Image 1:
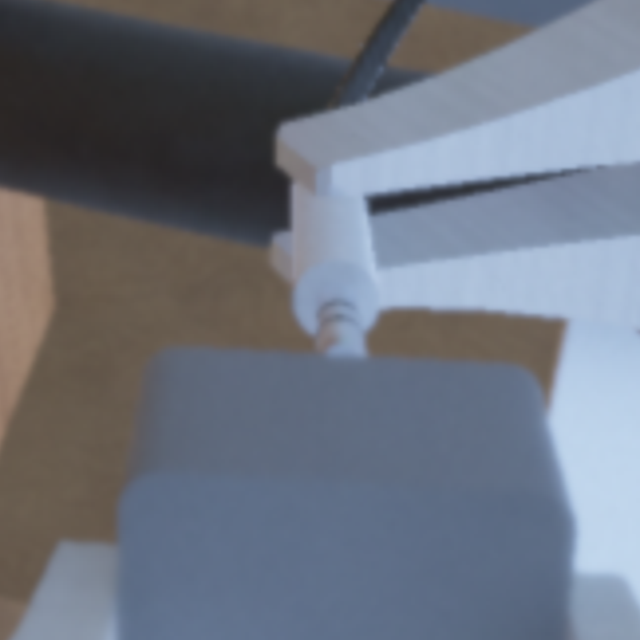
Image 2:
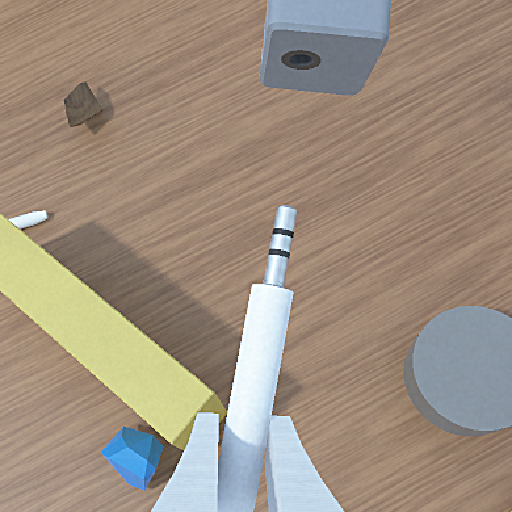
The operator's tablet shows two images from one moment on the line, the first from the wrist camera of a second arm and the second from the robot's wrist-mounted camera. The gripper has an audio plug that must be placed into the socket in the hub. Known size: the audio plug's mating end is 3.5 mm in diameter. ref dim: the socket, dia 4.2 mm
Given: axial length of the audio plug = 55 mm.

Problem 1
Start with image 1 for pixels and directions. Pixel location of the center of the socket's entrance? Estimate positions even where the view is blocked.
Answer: [351, 546]

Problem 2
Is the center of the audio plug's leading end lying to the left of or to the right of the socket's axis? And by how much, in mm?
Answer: 0.0 mm

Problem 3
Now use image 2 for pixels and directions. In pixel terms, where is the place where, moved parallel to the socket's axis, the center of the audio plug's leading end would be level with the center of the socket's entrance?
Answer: [301, 60]

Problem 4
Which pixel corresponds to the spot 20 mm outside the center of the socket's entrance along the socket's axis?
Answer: [290, 170]

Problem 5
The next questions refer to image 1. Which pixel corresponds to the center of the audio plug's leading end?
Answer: [341, 360]

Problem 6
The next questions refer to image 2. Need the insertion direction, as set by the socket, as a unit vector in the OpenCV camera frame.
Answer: [0.11, -0.98, 0.16]

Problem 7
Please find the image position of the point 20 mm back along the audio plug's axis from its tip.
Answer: [266, 324]

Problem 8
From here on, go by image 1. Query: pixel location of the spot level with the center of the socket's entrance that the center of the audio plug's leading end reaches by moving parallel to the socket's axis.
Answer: [351, 545]

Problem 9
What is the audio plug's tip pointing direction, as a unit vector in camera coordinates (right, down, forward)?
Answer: [-0.06, 0.24, -0.97]

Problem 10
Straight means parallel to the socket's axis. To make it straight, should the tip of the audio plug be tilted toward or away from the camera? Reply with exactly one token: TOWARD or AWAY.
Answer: AWAY

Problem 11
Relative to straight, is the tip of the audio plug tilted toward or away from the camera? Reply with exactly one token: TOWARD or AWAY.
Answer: TOWARD

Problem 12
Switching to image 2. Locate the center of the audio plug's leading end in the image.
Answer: [287, 207]

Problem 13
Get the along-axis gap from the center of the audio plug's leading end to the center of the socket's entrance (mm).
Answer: 26.5

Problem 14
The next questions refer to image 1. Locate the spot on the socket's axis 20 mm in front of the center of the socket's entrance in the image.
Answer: [343, 399]

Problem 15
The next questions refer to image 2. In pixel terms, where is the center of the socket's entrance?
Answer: [301, 60]

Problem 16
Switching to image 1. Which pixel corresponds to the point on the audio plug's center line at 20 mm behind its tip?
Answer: [334, 278]
